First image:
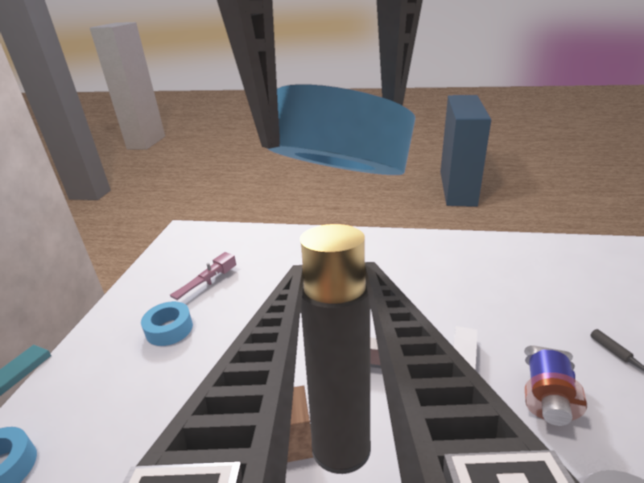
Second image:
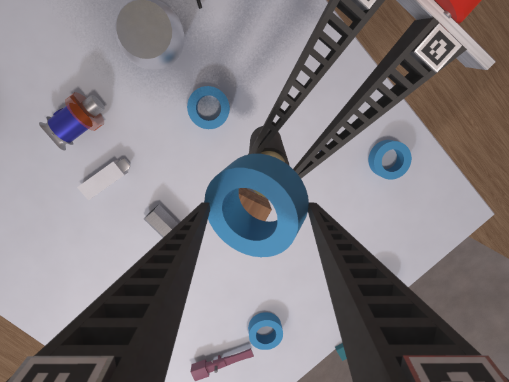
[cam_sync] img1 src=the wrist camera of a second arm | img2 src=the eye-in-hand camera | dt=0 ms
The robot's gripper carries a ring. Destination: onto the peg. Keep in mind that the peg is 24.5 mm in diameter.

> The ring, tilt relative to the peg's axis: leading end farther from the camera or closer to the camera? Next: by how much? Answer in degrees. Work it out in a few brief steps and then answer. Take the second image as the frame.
Leading end at (263, 197)
10 mm back along its center line: (256, 206)
If it were straight, that would be at (263, 204)
The difference has a component of 1.9 px farther from the camera
At about 1.83 px/mm, that's 1.9 / 1.83 = 1.0 mm
Its tail end leans asin(1.0 / 10) = 6° that way, so its leading end points closer to the camera
=> 6° closer

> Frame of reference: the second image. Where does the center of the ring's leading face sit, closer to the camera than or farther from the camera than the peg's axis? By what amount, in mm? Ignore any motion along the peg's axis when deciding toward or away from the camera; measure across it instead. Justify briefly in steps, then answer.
The second image: leading end at (263, 197), peg at (269, 178)
The first image: leading end at (335, 161), peg at (332, 237)
Let g be the gap along the axis, d the offset away from the second image's camera, and s the offset to the right in the second image
s ≈ -3.9 mm
In the second image it looks 9.7 mm out along the axis: 0.3 g + 0.95 d + 0.03 s = 9.7
In the first image it looks 26.8 mm out along the axis: 0.91 g + 0.31 d - 0.27 s = 26.8
Solving: g = 27.8 mm, d = 1.6 mm
=> 1.6 mm farther

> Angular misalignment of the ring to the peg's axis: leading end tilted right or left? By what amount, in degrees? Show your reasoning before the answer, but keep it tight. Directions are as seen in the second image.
Leading end at (263, 197)
10 mm back along its center line: (256, 206)
If it were straight, that would be at (263, 204)
The difference has a component of 7.6 px left
At about 1.97 px/mm, that's 7.6 / 1.97 = 3.9 mm
Its tail end leans asin(3.9 / 10) = 23° that way, so its leading end points right
=> 23° right
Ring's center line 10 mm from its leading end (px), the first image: (340, 133)
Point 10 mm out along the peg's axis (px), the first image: (331, 212)
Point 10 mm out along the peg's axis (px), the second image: (269, 183)
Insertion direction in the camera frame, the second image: [0.00, -0.34, 0.94]
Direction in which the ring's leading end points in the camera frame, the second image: [0.38, -0.44, 0.82]
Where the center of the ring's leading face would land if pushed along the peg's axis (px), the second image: (262, 181)
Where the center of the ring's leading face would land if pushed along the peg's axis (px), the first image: (337, 233)

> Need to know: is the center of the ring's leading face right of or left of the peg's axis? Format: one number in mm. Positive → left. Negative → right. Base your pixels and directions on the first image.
-2.0

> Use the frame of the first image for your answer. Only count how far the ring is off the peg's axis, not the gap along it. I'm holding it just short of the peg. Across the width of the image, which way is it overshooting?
To the right.

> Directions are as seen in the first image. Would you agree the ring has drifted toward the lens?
No
